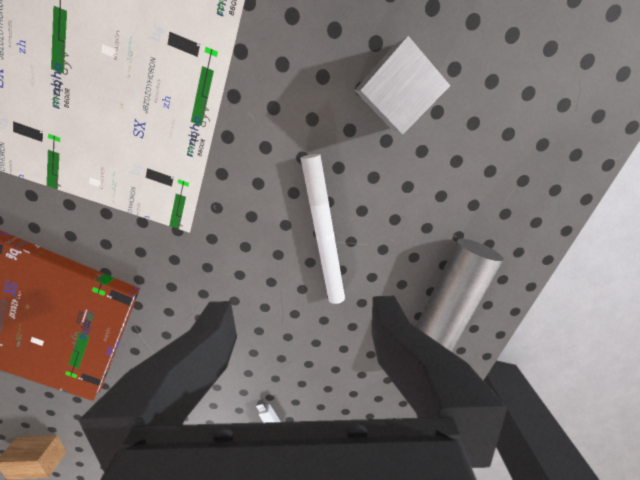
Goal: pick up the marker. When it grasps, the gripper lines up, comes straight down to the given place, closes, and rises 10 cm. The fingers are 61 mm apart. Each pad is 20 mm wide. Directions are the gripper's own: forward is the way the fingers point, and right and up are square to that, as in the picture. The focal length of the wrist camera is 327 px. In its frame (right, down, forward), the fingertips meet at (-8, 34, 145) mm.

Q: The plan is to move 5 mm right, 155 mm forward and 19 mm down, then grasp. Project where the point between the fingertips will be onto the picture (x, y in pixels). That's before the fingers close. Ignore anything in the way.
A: (316, 226)

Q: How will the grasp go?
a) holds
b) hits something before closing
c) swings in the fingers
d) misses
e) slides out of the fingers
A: a
